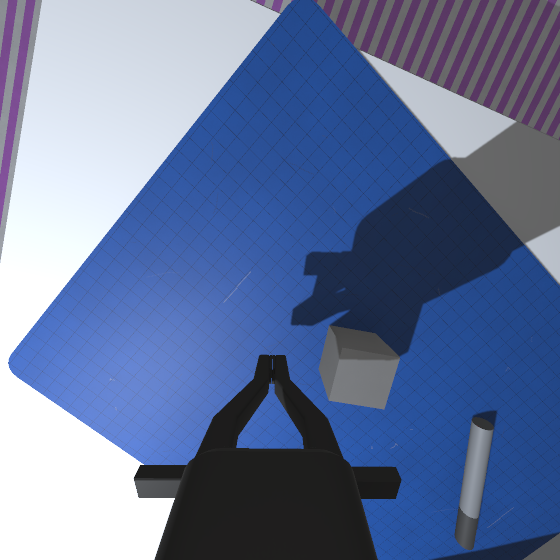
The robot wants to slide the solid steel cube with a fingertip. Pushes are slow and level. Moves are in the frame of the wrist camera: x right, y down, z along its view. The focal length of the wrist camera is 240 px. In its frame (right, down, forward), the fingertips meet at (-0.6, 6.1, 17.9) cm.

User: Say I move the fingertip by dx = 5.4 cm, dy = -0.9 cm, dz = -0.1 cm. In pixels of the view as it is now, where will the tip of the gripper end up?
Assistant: (345, 351)

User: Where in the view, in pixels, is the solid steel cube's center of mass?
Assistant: (354, 363)

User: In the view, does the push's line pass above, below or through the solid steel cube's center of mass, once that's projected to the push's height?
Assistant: Above it

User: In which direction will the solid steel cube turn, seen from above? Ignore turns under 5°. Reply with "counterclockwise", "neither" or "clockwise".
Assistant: clockwise

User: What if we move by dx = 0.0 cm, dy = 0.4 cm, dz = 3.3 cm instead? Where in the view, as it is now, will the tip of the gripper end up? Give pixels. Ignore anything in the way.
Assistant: (273, 354)

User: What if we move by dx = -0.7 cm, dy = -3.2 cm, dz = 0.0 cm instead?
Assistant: (263, 320)
